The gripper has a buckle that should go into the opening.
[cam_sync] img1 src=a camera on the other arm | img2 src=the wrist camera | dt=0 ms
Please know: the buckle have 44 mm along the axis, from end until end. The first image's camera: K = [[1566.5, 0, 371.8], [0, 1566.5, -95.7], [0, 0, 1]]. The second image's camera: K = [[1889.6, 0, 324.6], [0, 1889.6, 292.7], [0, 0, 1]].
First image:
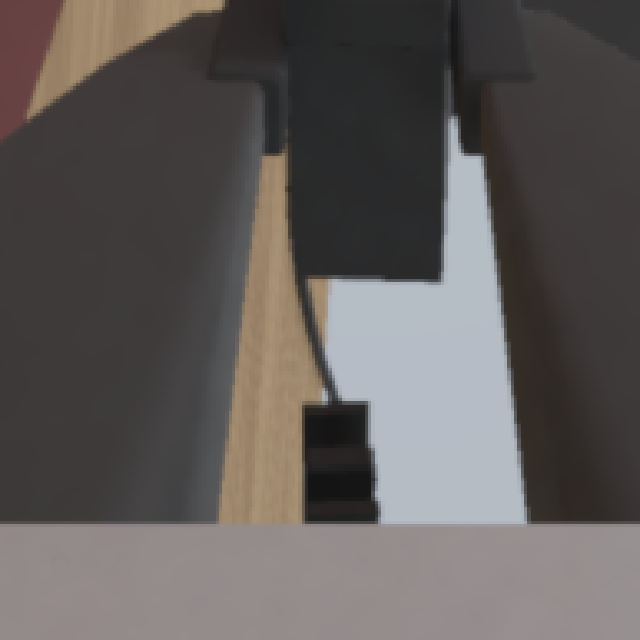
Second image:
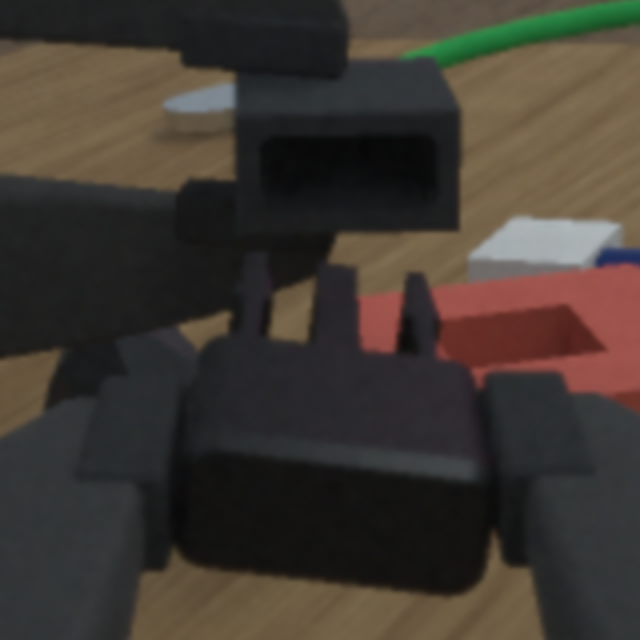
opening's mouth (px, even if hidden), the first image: [378, 202]
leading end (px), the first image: [339, 455]
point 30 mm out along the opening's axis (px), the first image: [380, 433]
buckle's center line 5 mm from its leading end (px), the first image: [339, 492]
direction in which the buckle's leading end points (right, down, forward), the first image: [0.02, -0.91, -0.42]
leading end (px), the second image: [331, 300]
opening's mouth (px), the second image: [348, 174]
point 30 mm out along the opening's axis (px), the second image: [366, 255]
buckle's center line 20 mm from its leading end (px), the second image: [332, 385]
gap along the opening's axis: 30.1 mm
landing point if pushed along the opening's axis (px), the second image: [318, 212]
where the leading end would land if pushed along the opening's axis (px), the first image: [333, 221]
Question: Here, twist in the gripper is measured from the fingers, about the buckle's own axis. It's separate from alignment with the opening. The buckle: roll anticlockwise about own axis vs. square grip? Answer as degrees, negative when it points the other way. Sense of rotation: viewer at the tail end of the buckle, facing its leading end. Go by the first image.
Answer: -8.3
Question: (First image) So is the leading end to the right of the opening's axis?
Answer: no
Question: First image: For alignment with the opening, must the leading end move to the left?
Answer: no
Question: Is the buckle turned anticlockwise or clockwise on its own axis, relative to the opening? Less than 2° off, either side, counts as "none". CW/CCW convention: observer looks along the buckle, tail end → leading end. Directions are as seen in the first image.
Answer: clockwise
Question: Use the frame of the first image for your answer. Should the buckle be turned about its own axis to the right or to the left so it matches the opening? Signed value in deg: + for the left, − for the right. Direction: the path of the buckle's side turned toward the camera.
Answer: 8.3
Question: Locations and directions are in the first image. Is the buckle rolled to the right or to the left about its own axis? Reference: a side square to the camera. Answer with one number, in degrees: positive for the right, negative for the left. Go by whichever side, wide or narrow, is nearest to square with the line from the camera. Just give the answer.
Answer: 3.8
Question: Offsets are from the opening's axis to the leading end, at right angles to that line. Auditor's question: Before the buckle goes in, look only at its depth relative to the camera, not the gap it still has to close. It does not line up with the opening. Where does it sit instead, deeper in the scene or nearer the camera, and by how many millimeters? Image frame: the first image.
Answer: Nearer the camera, 2.8 mm
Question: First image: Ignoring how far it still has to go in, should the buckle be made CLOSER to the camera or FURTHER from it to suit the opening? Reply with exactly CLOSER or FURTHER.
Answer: FURTHER
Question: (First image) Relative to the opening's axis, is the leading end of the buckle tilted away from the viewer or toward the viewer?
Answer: away
